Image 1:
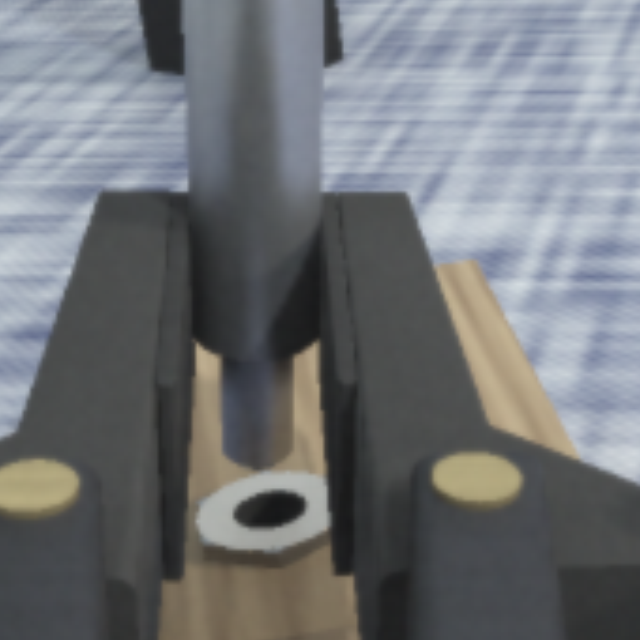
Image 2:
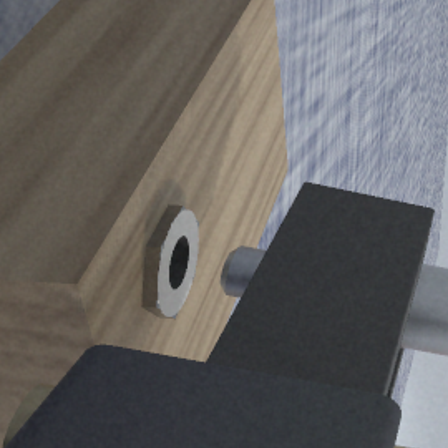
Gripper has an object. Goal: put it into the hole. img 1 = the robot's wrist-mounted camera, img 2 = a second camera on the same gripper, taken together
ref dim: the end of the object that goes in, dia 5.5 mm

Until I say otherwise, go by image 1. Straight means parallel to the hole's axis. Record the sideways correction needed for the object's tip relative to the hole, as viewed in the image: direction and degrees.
Right, 7°
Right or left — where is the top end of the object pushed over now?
It is pushed over to the right.
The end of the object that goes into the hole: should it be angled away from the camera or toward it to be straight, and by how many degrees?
Toward the camera, 4°
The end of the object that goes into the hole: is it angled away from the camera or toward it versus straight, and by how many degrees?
Away from the camera, 4°
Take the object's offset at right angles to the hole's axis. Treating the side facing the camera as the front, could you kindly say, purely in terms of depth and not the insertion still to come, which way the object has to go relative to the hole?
Toward the back
